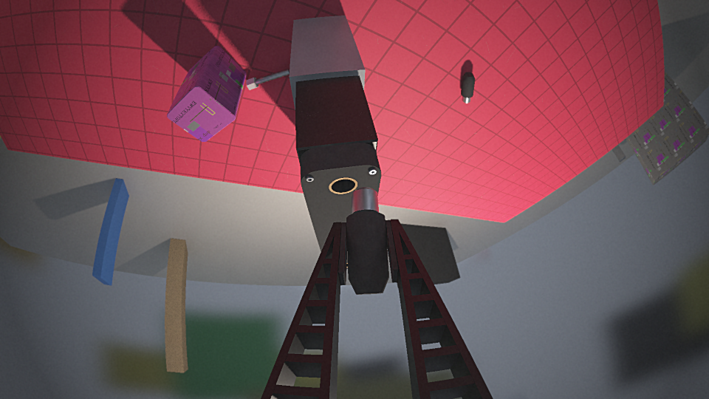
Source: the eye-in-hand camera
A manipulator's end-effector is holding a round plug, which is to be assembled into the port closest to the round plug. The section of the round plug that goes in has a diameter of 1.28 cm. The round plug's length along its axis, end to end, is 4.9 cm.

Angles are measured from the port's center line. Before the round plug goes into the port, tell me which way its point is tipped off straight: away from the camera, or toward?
Toward
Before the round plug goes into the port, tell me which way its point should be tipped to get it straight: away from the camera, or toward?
Away
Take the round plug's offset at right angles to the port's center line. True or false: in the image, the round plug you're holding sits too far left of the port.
False
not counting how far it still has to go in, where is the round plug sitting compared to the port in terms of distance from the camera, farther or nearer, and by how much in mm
nearer, 13 mm
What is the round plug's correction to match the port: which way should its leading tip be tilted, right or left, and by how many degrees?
Left, 7 degrees
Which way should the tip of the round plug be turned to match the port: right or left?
Left
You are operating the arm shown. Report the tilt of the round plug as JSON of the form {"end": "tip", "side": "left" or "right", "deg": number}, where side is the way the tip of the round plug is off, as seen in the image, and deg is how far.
{"end": "tip", "side": "right", "deg": 7}
